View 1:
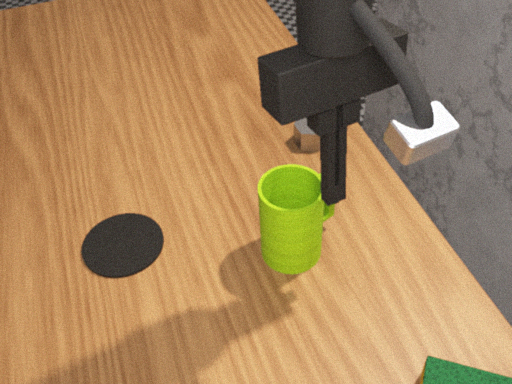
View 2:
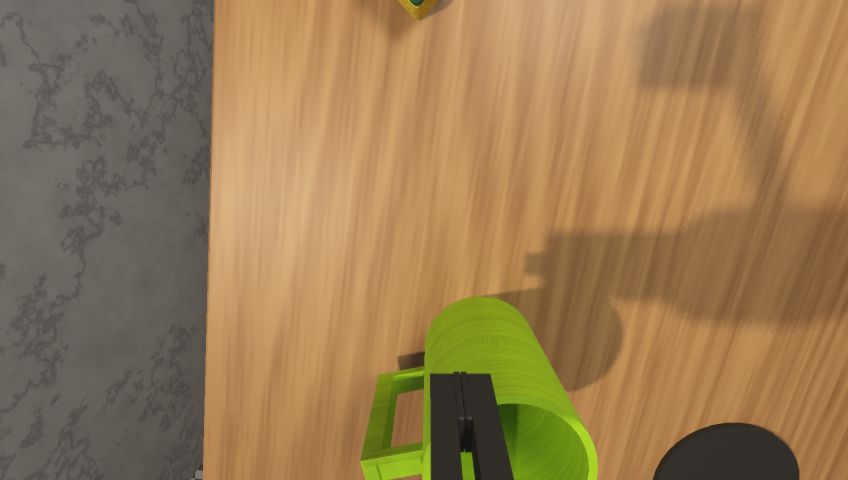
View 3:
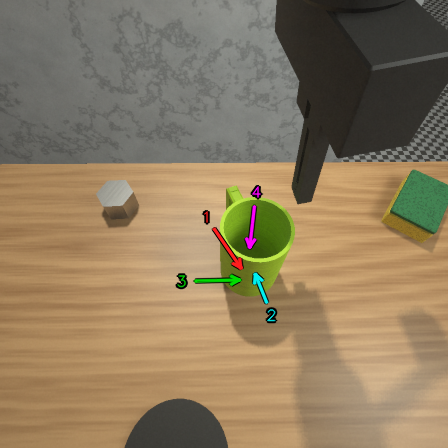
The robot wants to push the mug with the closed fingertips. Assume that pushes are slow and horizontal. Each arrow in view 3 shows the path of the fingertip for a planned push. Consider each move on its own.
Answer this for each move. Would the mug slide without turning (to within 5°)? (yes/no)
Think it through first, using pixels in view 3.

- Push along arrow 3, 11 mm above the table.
Center of mass: (249, 248)
Path: (195, 280) to (239, 279)
Looking along the push, its line passes 24 mm right of the center of mass.
Pushing on the right turns it counterclockwise.
Answer: no

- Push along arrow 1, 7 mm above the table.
Center of mass: (249, 248)
Path: (214, 229) to (240, 267)
Looking along the push, its line passes 10 mm right of the center of mass.
Pushing on the right turns it counterclockwise.
Answer: no
